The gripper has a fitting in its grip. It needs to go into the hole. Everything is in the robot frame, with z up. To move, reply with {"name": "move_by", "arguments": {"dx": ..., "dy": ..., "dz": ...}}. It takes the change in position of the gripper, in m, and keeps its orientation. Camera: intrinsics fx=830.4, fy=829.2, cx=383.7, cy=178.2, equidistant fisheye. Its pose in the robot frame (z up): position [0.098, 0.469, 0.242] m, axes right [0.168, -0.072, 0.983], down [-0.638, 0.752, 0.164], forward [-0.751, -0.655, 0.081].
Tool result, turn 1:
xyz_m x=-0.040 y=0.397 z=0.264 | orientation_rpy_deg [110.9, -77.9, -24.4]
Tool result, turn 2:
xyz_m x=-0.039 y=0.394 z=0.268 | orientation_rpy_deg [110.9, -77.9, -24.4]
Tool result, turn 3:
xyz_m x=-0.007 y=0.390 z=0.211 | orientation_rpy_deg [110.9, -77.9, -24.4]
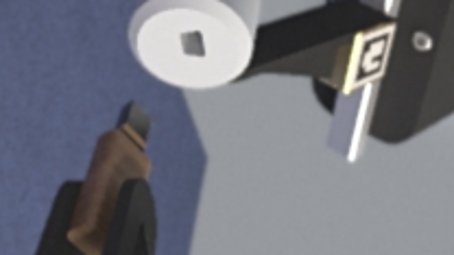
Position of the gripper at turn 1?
x=-0.040 y=0.397 z=0.264
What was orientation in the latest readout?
[110.9, -77.9, -24.4]
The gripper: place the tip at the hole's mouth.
{"name": "move_by", "arguments": {"dx": 0.001, "dy": -0.018, "dz": 0.006}}
